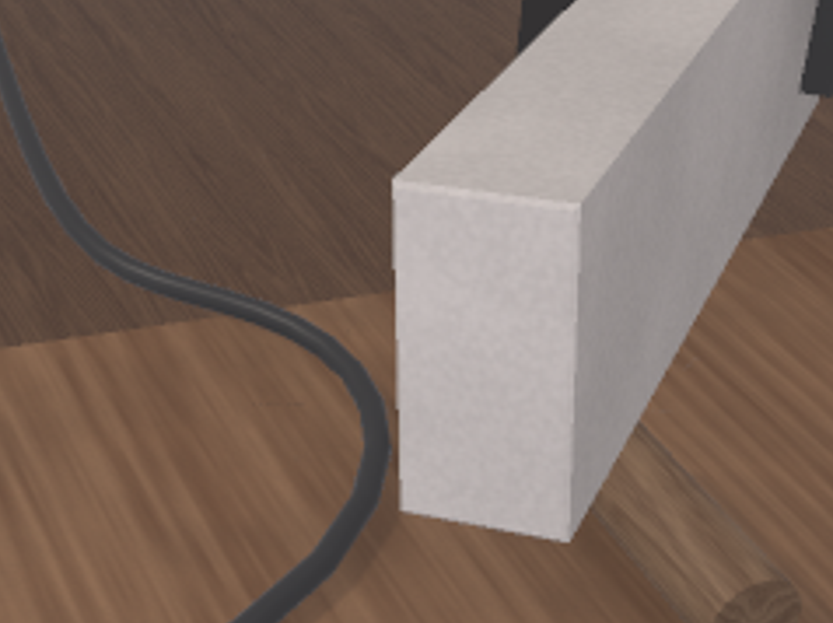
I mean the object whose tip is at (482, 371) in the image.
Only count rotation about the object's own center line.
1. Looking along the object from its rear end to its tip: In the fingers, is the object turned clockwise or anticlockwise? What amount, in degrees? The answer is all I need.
clockwise, 5.9°
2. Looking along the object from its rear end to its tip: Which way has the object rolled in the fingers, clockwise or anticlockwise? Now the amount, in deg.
clockwise, 5.9°
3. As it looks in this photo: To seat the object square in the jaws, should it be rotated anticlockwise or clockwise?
clockwise
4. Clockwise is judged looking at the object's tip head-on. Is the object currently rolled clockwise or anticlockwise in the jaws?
anticlockwise
